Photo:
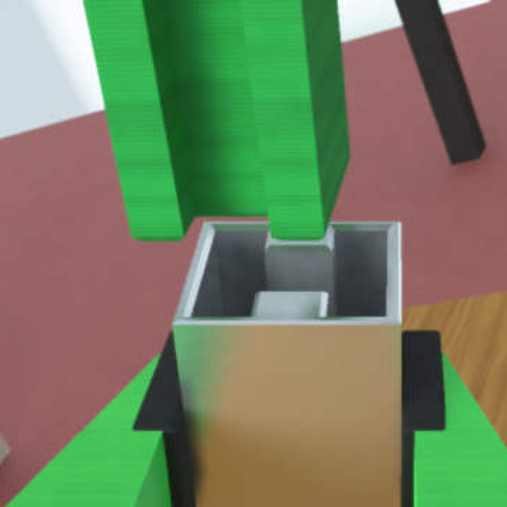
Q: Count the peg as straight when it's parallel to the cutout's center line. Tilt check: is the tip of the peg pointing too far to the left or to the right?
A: right

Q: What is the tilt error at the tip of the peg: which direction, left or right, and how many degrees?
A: Right, 3°

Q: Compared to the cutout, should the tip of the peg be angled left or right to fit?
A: Left.

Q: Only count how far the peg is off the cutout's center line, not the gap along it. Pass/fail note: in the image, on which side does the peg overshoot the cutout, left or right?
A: Left

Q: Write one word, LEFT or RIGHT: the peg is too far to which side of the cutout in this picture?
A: LEFT

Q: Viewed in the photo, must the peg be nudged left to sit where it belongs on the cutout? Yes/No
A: No

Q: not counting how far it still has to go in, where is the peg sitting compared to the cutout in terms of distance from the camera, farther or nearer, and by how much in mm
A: nearer, 0.7 mm

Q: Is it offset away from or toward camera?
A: Toward

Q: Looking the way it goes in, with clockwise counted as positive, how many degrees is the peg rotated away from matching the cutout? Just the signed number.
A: +6

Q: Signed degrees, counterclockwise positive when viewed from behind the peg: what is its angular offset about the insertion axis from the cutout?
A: -6

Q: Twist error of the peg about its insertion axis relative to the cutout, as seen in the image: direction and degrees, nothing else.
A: clockwise 6°
